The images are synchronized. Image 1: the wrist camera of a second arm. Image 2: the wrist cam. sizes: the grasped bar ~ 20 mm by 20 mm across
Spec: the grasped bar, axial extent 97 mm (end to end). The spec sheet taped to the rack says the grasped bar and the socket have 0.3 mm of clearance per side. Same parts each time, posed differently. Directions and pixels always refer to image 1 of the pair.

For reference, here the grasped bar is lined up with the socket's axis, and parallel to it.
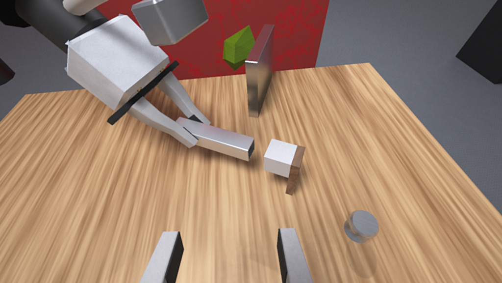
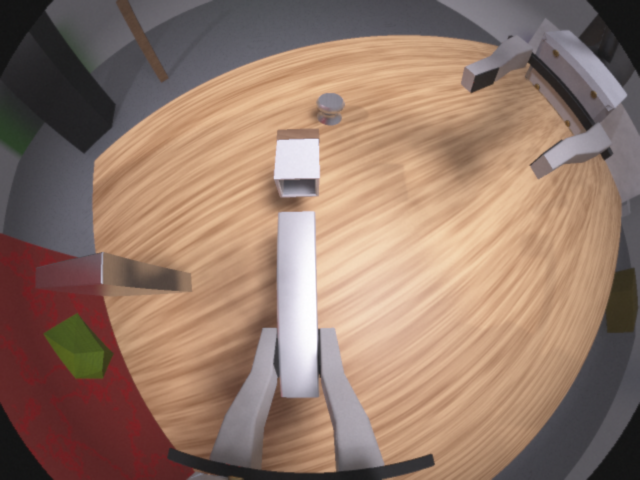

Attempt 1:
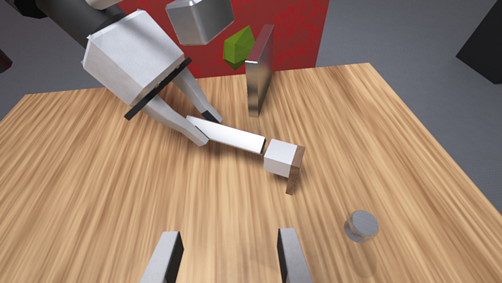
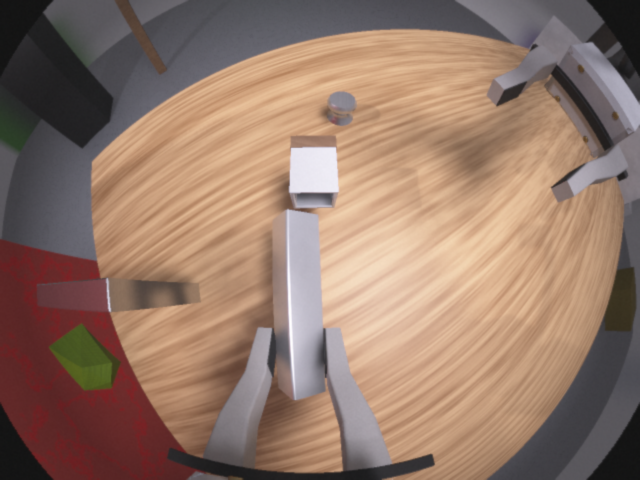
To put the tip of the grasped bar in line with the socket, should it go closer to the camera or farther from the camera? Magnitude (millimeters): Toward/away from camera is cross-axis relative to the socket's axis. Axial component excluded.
Closer, 8.6 mm
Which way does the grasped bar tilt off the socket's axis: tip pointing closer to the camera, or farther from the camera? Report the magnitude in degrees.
Farther, 2°
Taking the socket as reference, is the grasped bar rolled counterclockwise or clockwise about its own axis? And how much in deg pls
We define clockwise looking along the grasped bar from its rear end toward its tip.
Clockwise, 32°
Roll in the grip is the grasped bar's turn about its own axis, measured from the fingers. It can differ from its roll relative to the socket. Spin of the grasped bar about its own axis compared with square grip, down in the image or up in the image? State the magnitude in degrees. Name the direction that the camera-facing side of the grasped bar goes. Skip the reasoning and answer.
Down, 32°
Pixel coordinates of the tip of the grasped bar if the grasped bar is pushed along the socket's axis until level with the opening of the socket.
(270, 148)

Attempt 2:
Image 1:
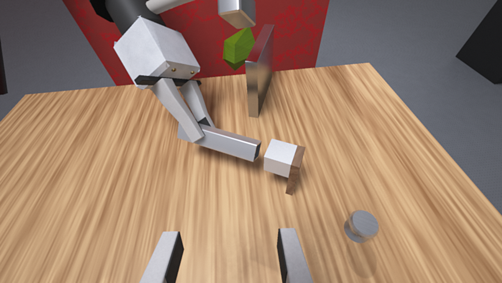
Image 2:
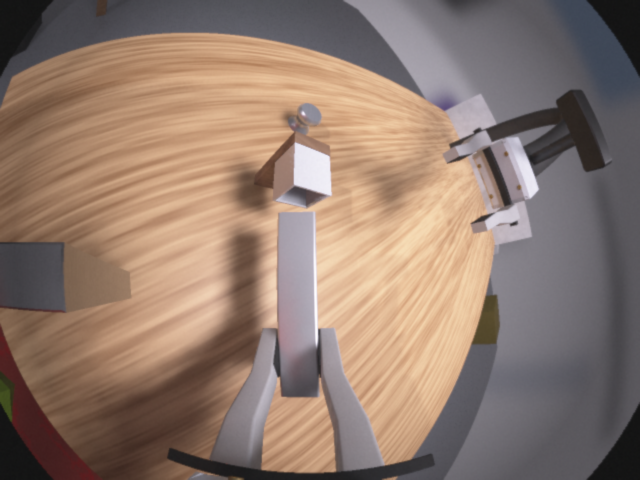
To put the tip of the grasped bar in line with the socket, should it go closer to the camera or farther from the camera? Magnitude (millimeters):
Closer, 1.9 mm
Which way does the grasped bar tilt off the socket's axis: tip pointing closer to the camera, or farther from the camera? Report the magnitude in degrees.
0°
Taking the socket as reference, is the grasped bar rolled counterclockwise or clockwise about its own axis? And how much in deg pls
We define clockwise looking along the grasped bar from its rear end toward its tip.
Counterclockwise, 36°
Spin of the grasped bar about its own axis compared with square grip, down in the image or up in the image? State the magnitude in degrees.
0°
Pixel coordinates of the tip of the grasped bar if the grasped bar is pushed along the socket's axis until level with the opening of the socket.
(268, 154)
